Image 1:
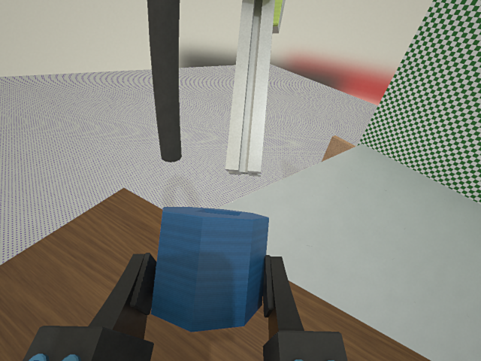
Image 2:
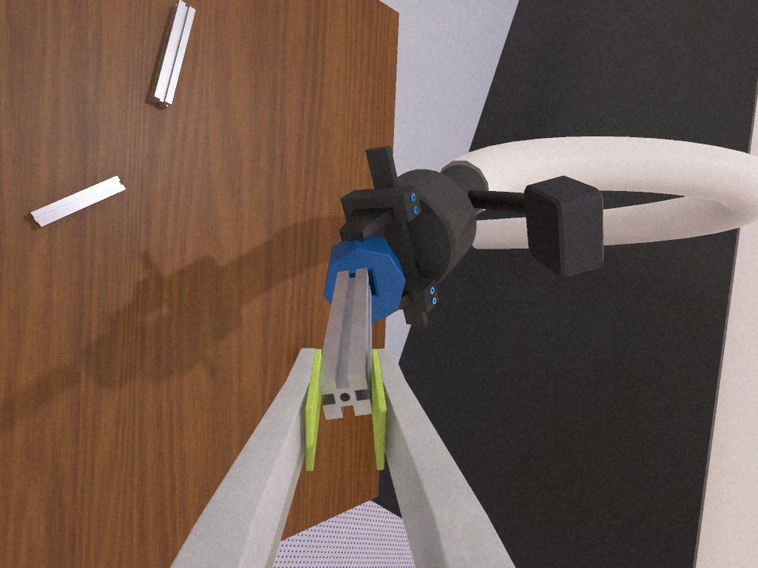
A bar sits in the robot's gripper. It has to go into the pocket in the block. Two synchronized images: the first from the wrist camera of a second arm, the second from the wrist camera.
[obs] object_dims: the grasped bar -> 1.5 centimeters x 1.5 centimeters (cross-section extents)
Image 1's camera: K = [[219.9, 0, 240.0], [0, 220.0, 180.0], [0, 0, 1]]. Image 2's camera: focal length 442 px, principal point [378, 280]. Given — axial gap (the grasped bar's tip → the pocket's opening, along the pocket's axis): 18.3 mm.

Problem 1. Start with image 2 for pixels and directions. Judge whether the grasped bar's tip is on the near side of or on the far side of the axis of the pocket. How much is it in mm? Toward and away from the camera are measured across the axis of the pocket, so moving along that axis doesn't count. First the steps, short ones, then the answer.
Image 2: tip at [354, 283], pocket at [360, 285]
Image 1: tip at [244, 173], pocket at [219, 212]
Let g be the gap along the axis, d the offset away from image 2's camera, and s the offset to the right in image 2
s ≈ -3.2 mm
In image 2 it looks -1.5 mm out along the axis: 0.36 g + 0.93 d + 0.02 s = -1.5
In image 1 it looks 18.3 mm out along the axis: 1.0 g + 0.02 d - 0.08 s = 18.3
Solving: g = 18.2 mm, d = -8.6 mm
Answer: Near side, 8.6 mm
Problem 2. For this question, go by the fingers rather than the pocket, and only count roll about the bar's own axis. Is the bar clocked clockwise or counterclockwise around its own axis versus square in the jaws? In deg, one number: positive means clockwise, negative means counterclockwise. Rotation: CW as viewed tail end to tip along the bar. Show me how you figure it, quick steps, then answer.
Across its tip, its midline runs from [340, 285] to [369, 281]
Square in the fingers, that would run from [340, 283] to [369, 283]
So it's rolled about 10° counterclockwise
Answer: -10
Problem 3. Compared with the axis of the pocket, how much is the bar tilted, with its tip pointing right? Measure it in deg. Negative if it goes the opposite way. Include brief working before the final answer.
Tip at [354, 283]
50 mm back along its center line: [350, 328]
If it were straight, that would be at [356, 327]
The difference has a component of 5.2 px left
At about 2.46 px/mm, that's 5.2 / 2.46 = 2.1 mm
Its tail end leans asin(2.1 / 50) = 2° that way, so its tip points right
Answer: +2
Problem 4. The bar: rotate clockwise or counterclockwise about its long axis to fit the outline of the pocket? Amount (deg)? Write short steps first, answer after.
Across its tip, its midline runs from [340, 285] to [369, 281]
Matched to the pocket, that would run from [340, 285] to [369, 280]
So it's rolled about 2° clockwise
Answer: Counterclockwise, 2°
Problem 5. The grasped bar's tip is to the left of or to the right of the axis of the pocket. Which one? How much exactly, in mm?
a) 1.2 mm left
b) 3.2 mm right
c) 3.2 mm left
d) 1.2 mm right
c
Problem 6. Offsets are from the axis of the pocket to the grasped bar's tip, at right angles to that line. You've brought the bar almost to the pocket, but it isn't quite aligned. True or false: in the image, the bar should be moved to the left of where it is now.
False
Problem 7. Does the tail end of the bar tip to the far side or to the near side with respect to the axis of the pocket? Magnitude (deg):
Far side, 1°
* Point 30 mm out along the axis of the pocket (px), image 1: [226, 145]
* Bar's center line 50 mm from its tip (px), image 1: [253, 70]
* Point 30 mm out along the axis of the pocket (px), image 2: [362, 307]
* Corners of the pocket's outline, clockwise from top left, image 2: [344, 275], [371, 270], [376, 295], [350, 300]
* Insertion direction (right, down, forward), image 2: [-0.06, -0.35, 0.93]
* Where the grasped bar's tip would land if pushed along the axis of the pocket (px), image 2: [354, 271]
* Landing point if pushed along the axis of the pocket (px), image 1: [240, 213]
